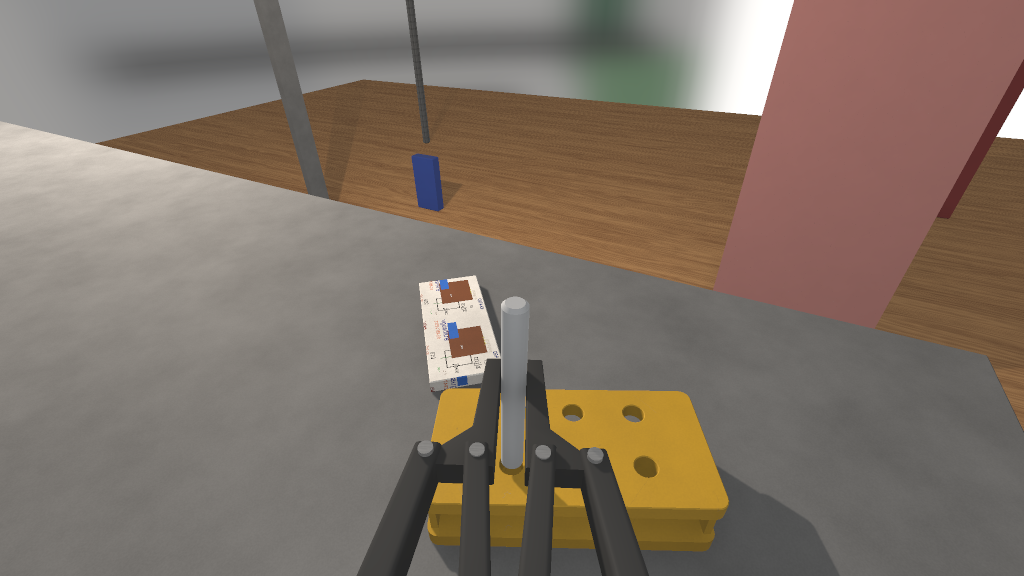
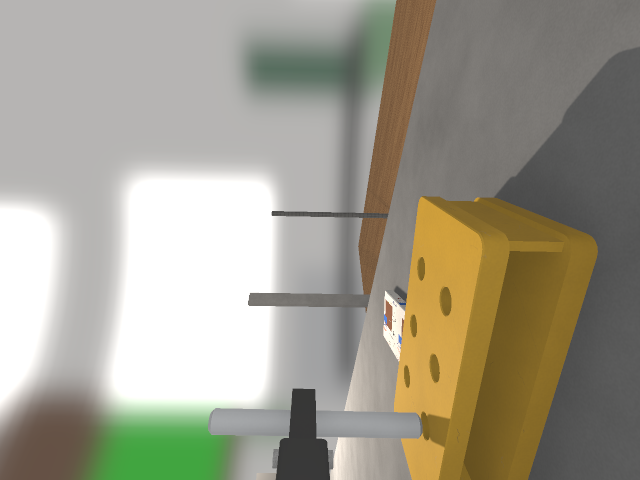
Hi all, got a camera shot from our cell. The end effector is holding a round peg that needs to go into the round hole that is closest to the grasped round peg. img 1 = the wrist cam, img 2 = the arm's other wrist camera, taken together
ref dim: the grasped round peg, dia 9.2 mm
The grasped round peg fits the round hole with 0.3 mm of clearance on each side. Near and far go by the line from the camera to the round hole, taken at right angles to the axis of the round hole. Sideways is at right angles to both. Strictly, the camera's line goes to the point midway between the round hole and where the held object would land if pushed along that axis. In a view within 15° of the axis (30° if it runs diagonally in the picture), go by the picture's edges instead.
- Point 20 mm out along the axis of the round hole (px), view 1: (510, 433)
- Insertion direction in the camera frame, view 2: [1.00, 0.02, 0.02]
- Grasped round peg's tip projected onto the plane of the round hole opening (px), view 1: (512, 464)
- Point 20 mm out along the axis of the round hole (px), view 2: (375, 425)
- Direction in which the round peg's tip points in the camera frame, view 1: [-0.01, 0.82, 0.57]
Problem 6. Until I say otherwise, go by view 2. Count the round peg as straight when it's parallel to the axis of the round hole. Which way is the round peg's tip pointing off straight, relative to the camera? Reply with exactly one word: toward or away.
away
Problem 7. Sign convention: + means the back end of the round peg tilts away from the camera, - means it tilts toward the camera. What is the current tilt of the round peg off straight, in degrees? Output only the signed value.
-2
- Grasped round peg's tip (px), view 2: (419, 425)
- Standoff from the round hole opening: 2 mm
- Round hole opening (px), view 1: (511, 464)
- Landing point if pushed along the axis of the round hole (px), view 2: (425, 425)
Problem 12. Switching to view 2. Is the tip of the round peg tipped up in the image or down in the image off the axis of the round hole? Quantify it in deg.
1° down
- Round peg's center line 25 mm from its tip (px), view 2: (357, 424)
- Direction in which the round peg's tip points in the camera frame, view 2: [1.00, 0.04, 0.04]
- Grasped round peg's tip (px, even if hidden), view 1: (511, 461)
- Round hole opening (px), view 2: (424, 426)
